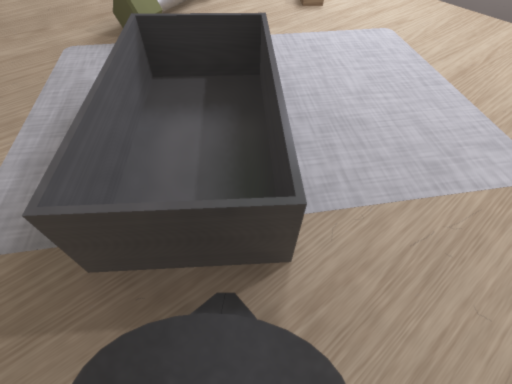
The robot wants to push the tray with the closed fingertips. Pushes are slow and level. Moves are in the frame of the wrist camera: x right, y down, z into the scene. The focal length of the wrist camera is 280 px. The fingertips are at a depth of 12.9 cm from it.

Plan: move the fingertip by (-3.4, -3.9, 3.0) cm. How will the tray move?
It slides, and turns clockwise by about 5° (seen from above).
